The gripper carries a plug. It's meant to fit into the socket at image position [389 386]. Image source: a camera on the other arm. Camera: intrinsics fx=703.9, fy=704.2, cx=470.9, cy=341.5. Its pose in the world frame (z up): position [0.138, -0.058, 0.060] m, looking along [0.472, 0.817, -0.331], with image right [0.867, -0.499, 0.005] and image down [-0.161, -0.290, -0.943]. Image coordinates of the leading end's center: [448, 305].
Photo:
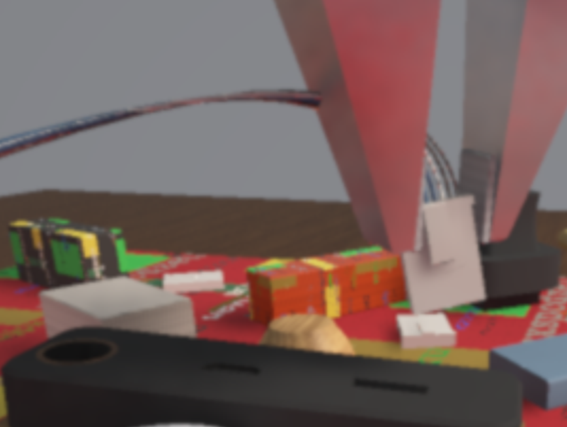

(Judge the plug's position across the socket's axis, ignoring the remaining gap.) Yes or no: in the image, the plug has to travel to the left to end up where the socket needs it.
Yes
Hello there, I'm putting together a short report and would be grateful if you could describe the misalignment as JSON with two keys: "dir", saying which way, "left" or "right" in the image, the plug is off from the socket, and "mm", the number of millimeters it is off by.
{"dir": "right", "mm": 13.5}
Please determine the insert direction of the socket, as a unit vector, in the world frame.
[-0.07, 0.05, -1.00]
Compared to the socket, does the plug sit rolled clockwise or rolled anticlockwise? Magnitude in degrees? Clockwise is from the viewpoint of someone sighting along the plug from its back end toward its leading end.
21° anticlockwise
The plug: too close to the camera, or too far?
Too far
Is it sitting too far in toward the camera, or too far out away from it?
Too far out away from it
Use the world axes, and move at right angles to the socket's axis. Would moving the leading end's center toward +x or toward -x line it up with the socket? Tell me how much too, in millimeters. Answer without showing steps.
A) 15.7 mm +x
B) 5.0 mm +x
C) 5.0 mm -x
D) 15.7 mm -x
D
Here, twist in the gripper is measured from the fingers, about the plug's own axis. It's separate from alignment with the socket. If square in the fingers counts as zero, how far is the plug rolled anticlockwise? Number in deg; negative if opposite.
-23
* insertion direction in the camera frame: [-0.09, 0.94, 0.34]
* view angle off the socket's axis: 66°
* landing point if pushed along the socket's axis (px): [442, 377]
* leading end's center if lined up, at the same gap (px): [394, 311]
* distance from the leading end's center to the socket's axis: 15.8 mm
